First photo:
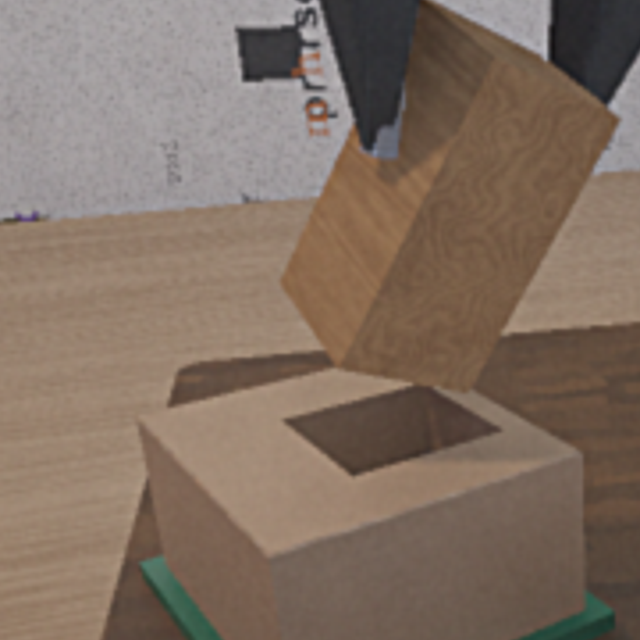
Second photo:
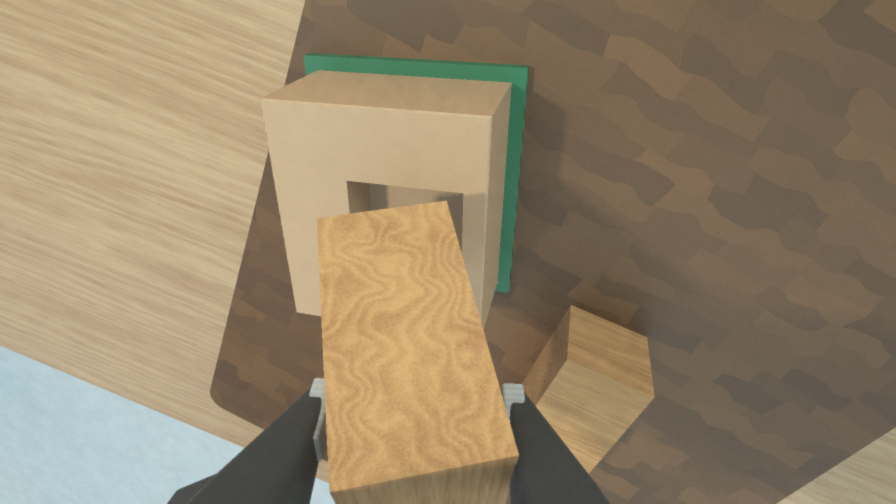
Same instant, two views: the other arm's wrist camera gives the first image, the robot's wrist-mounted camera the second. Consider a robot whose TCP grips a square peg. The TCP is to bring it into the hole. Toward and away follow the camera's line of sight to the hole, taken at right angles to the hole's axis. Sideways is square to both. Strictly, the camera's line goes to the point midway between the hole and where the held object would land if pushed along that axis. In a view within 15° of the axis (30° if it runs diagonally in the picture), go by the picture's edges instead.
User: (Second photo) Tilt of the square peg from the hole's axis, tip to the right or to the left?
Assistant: Left

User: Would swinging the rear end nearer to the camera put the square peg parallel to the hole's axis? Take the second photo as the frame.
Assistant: Yes

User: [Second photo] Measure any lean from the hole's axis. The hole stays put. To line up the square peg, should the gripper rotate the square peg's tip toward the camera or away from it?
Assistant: Rotate the tip 4° away from the camera.

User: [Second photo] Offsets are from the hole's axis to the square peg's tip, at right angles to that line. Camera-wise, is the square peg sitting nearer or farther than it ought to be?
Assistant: nearer

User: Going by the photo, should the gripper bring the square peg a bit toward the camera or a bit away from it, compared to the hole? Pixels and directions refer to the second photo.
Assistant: A bit away from the camera, 6.5 mm.
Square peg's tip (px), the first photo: (374, 338)
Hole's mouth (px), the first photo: (391, 425)
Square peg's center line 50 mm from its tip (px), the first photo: (466, 158)
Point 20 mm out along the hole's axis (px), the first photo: (384, 349)
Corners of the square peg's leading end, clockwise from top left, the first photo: (278, 282), (404, 313), (467, 393), (338, 369)
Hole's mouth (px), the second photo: (405, 240)
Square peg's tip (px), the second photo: (388, 252)
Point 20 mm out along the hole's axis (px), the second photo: (386, 269)
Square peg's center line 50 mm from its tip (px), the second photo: (411, 397)
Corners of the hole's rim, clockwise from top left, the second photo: (346, 180), (463, 193), (460, 295), (355, 279)
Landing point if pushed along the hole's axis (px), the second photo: (407, 223)
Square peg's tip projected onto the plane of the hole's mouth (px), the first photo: (381, 415)

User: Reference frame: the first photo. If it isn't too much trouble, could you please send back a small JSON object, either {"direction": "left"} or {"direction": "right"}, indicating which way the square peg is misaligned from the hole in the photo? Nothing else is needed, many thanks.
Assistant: {"direction": "left"}

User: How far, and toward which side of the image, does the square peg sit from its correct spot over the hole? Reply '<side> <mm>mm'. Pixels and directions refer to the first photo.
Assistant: left 2.1mm
